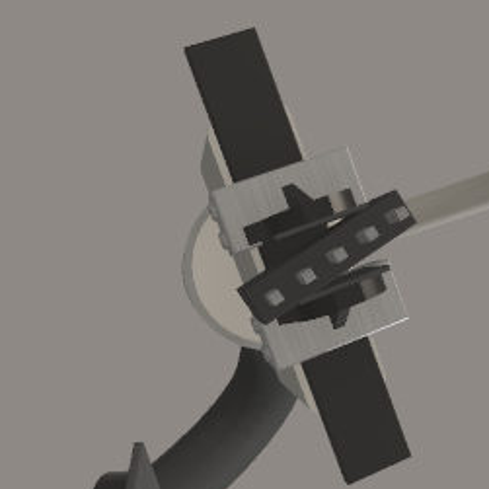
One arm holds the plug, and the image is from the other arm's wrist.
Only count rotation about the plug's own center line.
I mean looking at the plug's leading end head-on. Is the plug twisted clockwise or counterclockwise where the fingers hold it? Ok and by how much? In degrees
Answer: counterclockwise, 13°
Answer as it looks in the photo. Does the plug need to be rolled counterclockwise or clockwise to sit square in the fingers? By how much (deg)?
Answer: clockwise, 13°
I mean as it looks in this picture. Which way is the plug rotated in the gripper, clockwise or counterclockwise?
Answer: counterclockwise
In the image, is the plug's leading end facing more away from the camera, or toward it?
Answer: toward
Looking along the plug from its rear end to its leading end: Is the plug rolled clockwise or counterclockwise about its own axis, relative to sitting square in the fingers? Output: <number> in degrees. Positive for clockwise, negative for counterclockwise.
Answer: +13
